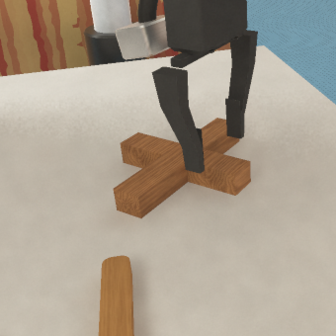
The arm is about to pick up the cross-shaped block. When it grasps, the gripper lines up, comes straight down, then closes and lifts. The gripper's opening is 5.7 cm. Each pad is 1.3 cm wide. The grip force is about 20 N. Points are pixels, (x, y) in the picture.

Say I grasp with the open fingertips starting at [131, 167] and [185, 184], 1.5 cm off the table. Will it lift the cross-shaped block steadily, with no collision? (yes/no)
yes
